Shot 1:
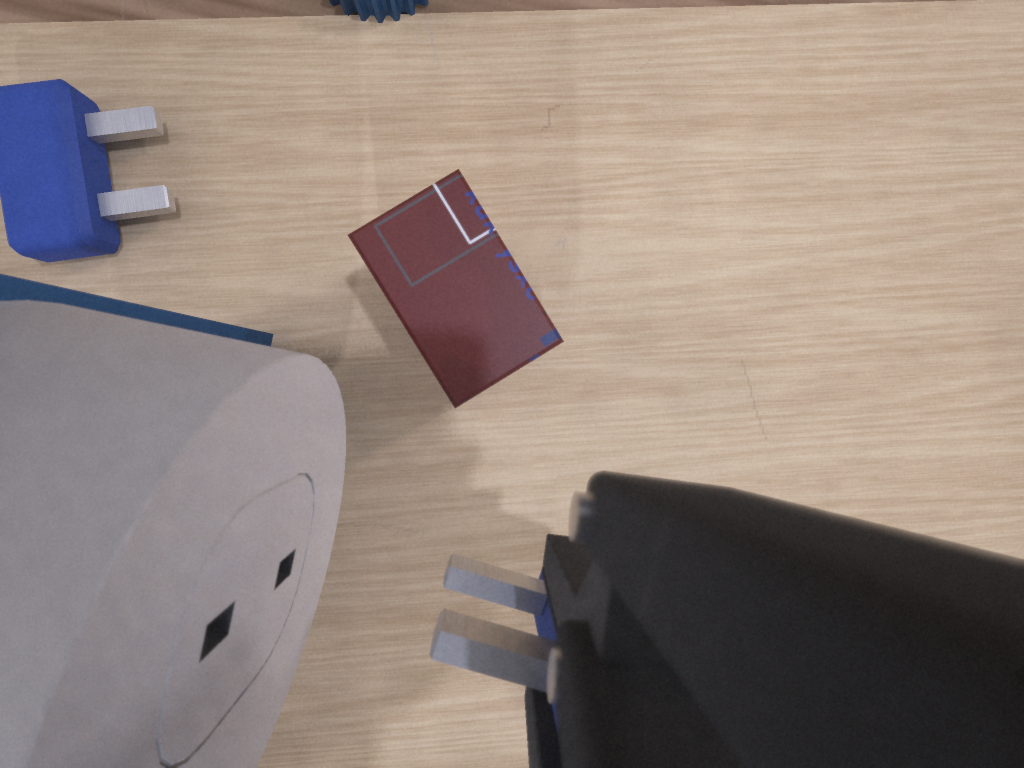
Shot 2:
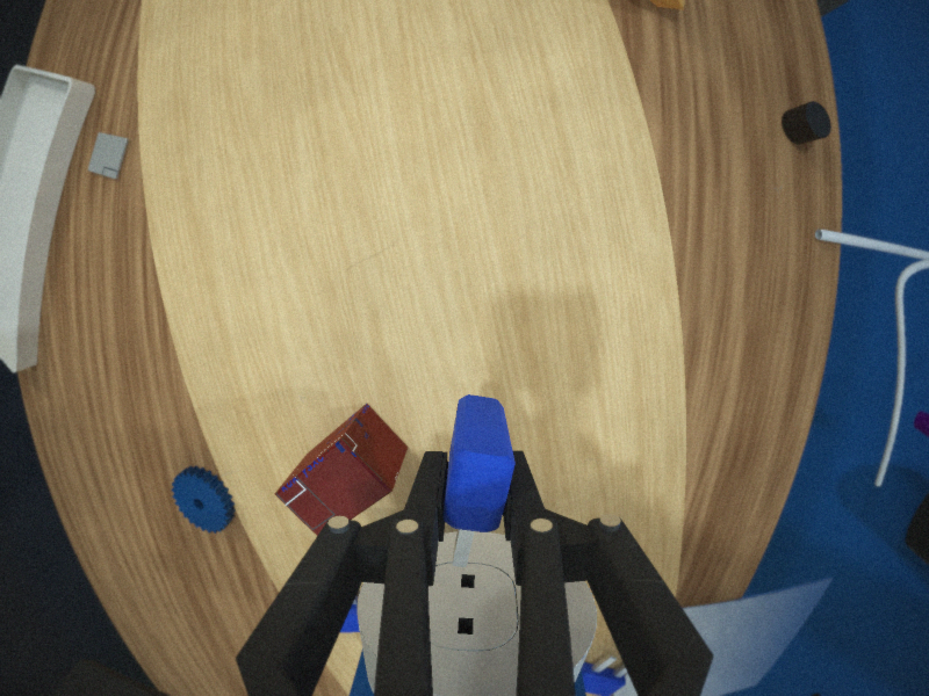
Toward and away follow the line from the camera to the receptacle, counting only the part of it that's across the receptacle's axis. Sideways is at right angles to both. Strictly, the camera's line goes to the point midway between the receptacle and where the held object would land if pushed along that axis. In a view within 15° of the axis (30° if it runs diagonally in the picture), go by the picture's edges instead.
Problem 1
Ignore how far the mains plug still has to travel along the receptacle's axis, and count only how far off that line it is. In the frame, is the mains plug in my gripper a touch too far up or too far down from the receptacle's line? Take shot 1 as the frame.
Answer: up

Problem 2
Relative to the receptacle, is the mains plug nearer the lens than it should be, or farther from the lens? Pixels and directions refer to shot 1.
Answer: Farther

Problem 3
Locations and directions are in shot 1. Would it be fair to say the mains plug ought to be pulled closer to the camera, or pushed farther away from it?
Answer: pulled

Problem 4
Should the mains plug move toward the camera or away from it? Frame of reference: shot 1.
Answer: toward

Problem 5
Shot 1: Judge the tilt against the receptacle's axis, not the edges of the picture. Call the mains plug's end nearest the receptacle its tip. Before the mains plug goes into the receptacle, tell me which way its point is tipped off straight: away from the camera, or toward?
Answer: Toward

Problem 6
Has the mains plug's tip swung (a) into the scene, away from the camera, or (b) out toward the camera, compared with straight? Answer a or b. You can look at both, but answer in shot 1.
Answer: b

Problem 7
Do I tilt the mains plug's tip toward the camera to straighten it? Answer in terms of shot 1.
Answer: No.

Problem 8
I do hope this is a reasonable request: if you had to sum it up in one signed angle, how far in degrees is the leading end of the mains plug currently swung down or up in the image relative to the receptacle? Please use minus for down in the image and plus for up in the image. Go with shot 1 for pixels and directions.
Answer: +5.1°

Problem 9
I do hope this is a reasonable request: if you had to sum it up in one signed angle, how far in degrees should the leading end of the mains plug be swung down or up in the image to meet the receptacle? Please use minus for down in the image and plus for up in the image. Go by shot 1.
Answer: -5.1°
